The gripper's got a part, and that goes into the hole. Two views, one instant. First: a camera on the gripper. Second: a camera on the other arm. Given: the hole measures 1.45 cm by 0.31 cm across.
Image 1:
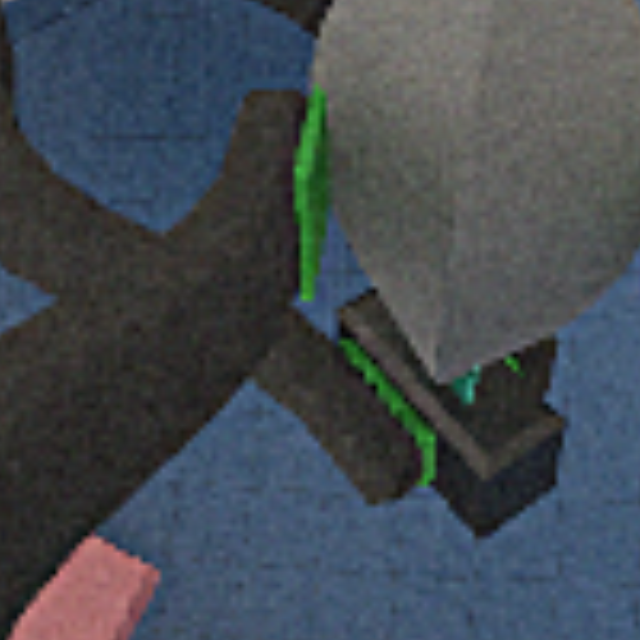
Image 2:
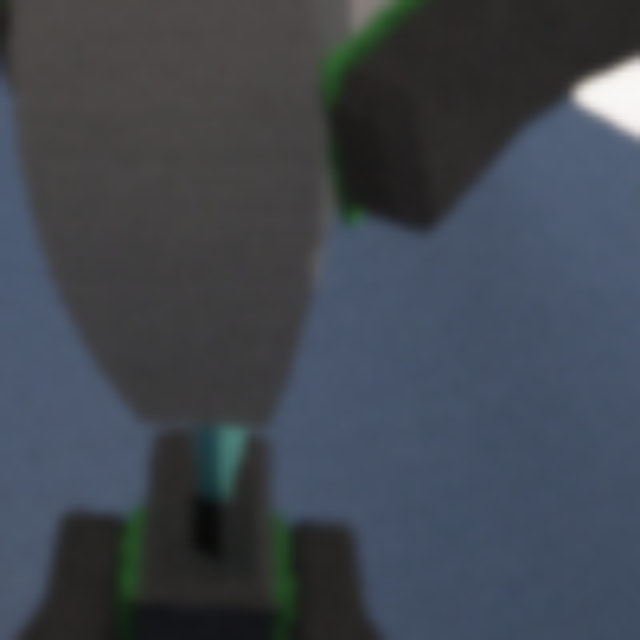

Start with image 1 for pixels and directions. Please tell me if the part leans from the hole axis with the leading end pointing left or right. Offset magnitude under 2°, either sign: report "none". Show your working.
Leading end at (448, 362)
50 mm back along its center line: (488, 98)
If it were straight, that would be at (453, 121)
The difference has a component of 35.5 px right
At about 9.92 px/mm, that's 35.5 / 9.92 = 3.6 mm
Its tail end leans asin(3.6 / 50) = 4° that way, so its leading end points left
So: left

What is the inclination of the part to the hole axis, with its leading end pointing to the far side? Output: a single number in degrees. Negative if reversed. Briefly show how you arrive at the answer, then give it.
Leading end at (448, 362)
50 mm back along its center line: (488, 98)
If it were straight, that would be at (453, 121)
The difference has a component of 24.2 px to the far side
At about 7.76 px/mm, that's 24.2 / 7.76 = 3.1 mm
Its tail end leans asin(3.1 / 50) = 4° that way, so its leading end points to the near side
So: -4

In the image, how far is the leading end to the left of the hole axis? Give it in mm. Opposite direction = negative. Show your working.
Leading end at (448, 362), hole at (431, 338)
Gap along the axis ≈ 2.7 mm
Pushed straight in, it lands at (448, 372)
Its miss has a component of 17.1 px right
Scale that way ≈ 7.86 px/mm
Offset = 17.1 / 7.86 = 2.2 mm
So: -2.2

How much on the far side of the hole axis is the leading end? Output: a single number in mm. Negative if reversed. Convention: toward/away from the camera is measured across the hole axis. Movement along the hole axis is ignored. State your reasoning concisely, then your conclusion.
Image 1: leading end at (448, 362), hole at (431, 338)
Image 2: leading end at (221, 469), hole at (205, 519)
Let g be the gap along the axis, d the offset away from image 1's camera, and s the offset to the right in image 1
s ≈ 2.2 mm
In image 1 it looks -3.0 mm out along the axis: 0.5 g + 0.87 d - 0.01 s = -3.0
In image 2 it looks 5.1 mm out along the axis: 0.84 g - 0.43 d + 0.33 s = 5.1
Solving: g = 2.7 mm, d = -5.0 mm
So: -5.0
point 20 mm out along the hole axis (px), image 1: (431, 255)
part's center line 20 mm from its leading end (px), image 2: (210, 289)
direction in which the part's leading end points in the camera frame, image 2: [0.08, 0.93, 0.35]
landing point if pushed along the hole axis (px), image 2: (219, 491)

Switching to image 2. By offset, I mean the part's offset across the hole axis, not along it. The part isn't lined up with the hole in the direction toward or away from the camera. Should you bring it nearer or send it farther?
Nearer
